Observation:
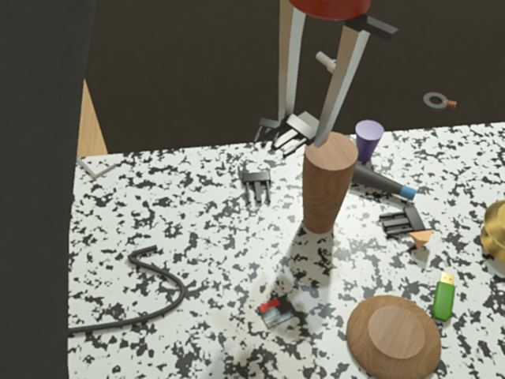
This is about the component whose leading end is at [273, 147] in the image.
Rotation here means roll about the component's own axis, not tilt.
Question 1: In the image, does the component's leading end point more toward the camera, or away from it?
Toward
